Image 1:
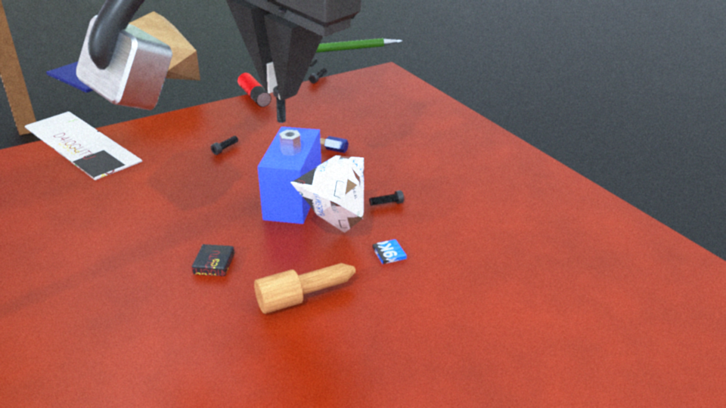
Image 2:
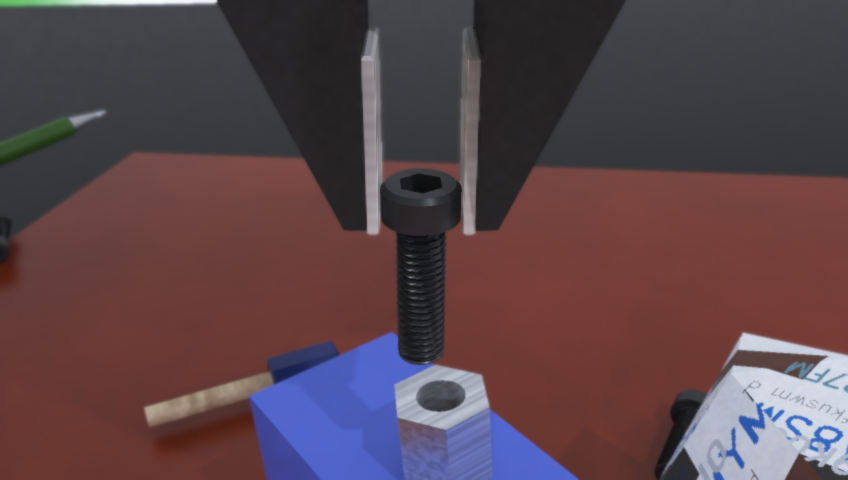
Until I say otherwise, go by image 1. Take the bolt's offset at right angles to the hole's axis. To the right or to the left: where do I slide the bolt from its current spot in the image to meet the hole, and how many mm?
To the right, 4.8 mm
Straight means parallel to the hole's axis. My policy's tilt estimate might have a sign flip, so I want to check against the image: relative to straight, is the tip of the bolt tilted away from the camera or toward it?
The tip is tilted away from the camera.
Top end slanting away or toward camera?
toward
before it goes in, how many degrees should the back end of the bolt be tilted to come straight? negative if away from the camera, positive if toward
-4°
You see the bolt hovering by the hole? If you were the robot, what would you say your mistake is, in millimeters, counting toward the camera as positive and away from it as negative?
+1.4 mm
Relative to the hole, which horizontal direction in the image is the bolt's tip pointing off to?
Left
